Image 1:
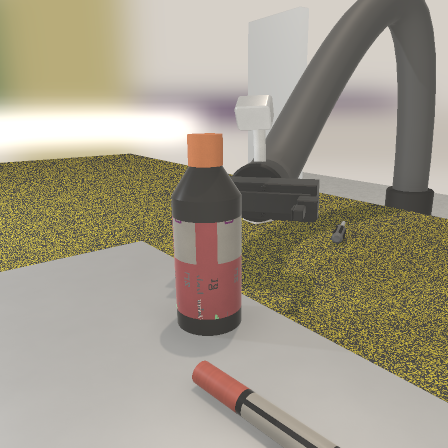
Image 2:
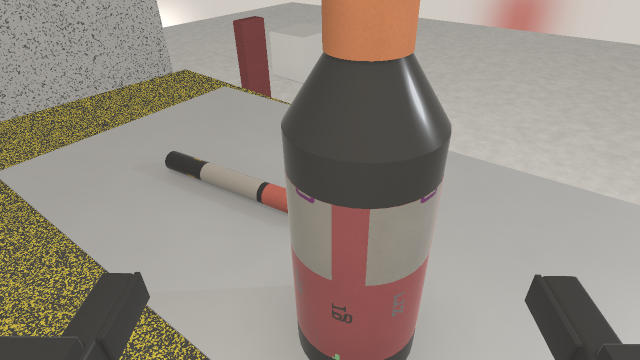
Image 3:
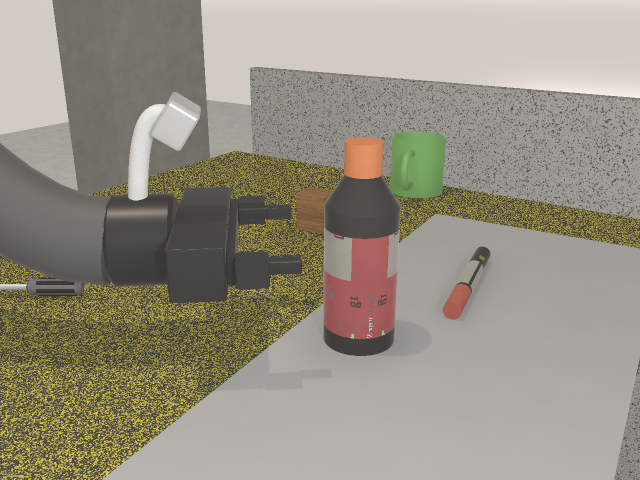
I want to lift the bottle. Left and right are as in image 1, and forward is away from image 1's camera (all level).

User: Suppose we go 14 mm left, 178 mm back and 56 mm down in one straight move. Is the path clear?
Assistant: No
